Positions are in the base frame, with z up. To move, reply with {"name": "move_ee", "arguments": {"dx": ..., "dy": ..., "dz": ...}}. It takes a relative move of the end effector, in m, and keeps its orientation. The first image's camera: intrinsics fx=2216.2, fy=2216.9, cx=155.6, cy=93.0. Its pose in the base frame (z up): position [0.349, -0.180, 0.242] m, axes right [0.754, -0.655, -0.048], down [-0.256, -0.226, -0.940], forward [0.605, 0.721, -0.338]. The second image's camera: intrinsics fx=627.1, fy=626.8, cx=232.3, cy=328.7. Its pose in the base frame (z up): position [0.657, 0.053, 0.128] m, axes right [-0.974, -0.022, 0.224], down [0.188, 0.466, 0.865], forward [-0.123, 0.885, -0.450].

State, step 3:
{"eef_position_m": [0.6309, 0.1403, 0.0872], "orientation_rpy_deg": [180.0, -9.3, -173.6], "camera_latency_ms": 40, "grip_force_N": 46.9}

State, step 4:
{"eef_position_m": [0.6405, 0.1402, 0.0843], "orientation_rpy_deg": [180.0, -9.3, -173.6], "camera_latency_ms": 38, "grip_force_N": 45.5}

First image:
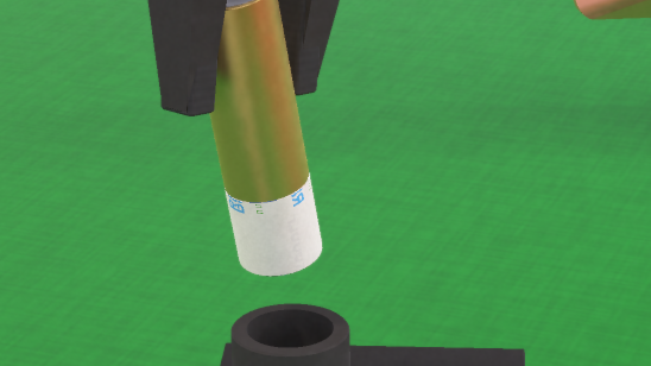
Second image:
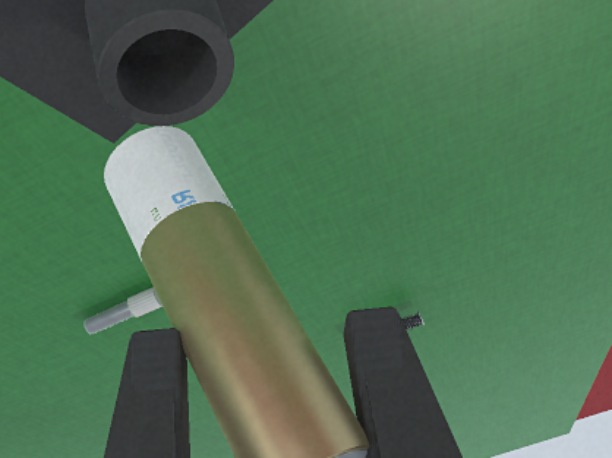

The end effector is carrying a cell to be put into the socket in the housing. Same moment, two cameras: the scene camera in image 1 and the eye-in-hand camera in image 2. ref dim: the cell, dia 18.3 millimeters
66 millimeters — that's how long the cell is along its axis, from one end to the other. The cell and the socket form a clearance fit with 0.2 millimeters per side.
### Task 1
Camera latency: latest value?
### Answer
38 ms
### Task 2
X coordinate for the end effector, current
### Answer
0.6405 m
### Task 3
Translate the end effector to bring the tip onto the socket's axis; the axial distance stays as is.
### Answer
{"name": "move_ee", "arguments": {"dx": -0.0061, "dy": -0.0087, "dz": 0.0000}}
